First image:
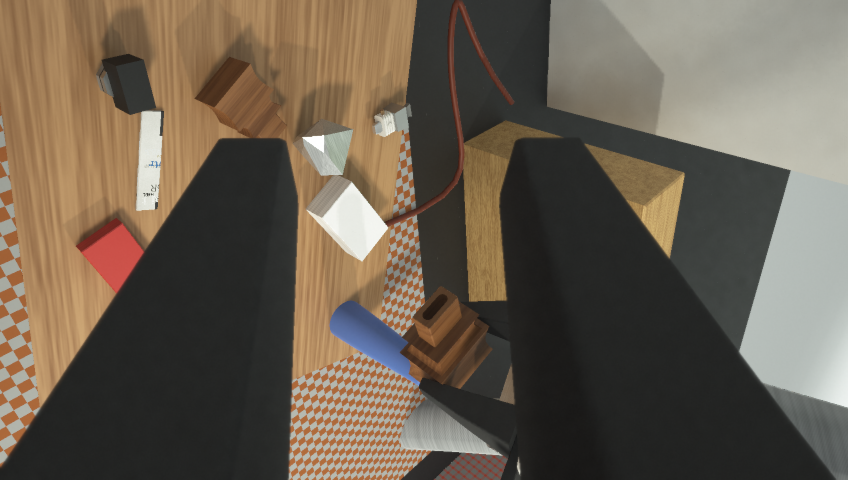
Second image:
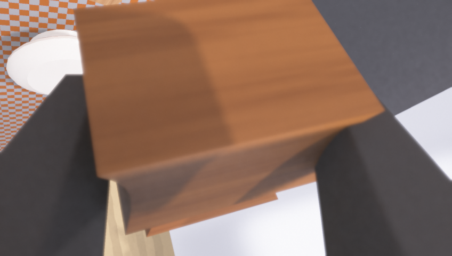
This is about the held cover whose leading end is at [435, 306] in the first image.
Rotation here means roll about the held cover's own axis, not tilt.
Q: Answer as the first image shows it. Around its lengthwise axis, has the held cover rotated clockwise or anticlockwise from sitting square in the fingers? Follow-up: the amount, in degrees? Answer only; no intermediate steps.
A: 15.8° clockwise
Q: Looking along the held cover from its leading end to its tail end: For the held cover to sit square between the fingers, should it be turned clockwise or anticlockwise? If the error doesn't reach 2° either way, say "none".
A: Anticlockwise
